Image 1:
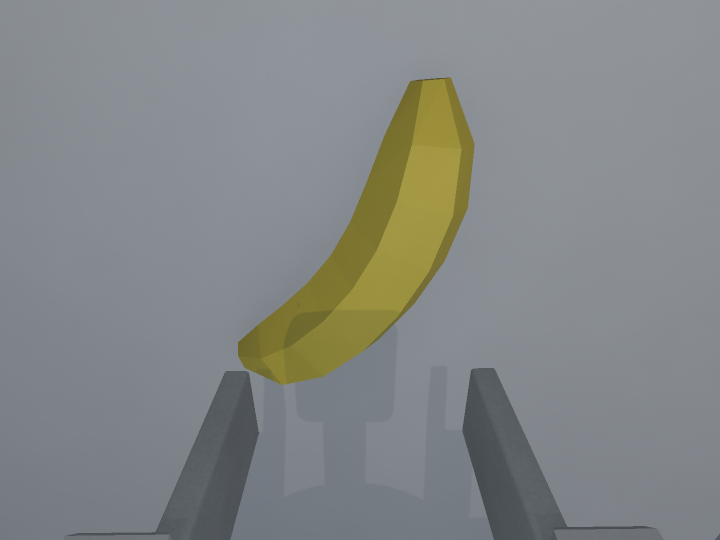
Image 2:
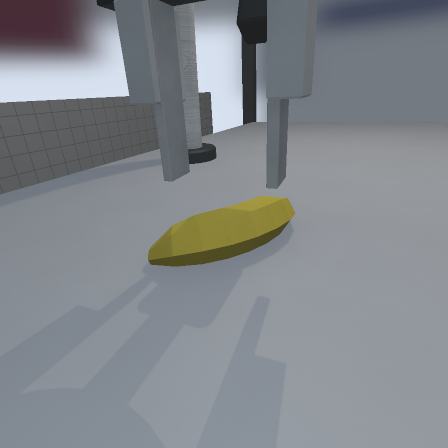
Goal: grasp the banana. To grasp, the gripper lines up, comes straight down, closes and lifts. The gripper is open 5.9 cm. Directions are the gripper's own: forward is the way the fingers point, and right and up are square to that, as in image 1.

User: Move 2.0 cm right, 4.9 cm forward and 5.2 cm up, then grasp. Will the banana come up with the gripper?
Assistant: Yes.

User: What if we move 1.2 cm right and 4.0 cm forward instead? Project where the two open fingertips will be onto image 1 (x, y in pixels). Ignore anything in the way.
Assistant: (311, 322) and (472, 321)

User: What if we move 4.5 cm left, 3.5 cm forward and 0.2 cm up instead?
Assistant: (148, 325) and (315, 324)

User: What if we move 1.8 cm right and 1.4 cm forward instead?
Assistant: (322, 368) and (511, 366)

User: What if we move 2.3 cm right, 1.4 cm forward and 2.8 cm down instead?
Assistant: (340, 434) and (514, 432)
